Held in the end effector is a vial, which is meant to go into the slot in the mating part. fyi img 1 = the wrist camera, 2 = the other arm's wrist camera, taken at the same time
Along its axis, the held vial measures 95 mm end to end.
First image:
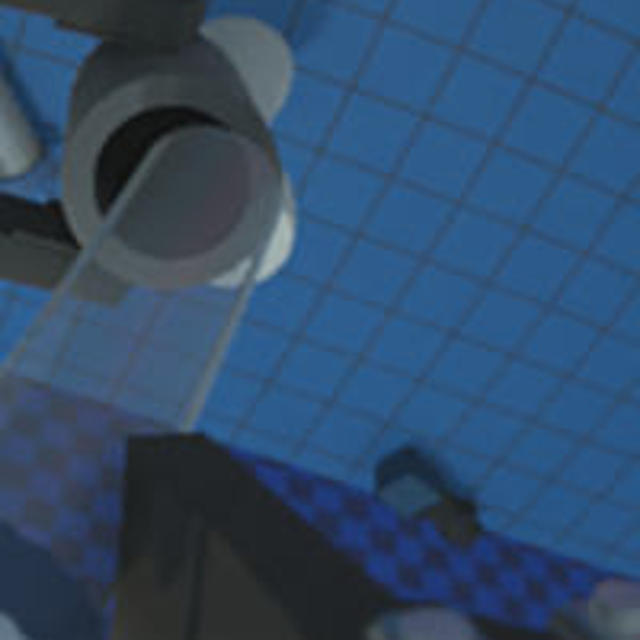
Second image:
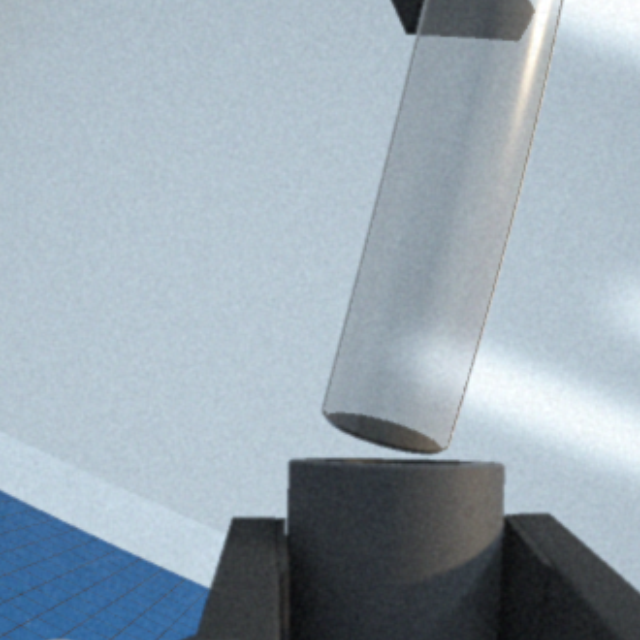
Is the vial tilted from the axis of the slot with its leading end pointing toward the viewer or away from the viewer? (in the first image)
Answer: toward
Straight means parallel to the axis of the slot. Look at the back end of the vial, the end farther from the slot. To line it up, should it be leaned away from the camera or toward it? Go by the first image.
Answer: Toward it
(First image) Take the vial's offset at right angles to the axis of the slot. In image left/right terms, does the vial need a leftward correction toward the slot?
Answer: Yes
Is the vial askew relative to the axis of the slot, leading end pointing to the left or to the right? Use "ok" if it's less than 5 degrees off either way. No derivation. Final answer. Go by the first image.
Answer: right
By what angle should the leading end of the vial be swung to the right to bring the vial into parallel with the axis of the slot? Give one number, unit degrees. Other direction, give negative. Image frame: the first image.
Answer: -19
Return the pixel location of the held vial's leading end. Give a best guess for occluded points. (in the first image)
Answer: (211, 192)
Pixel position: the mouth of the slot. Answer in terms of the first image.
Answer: (172, 184)
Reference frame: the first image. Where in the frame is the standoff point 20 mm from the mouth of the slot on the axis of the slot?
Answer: (180, 228)
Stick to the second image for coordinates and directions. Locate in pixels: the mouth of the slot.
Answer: (396, 461)
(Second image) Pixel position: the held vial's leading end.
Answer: (384, 432)
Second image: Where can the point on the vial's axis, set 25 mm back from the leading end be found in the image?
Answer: (426, 277)
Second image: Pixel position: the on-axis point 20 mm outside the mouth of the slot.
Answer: (398, 328)
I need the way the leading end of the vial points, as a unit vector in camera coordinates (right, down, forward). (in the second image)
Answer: [-0.24, 0.94, 0.24]
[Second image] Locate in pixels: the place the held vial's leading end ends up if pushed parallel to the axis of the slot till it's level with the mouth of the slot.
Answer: (383, 460)
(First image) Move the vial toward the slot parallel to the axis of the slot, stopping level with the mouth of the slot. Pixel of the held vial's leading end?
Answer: (209, 183)
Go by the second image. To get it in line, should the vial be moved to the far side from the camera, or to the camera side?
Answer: To the camera side, 5.0 mm.
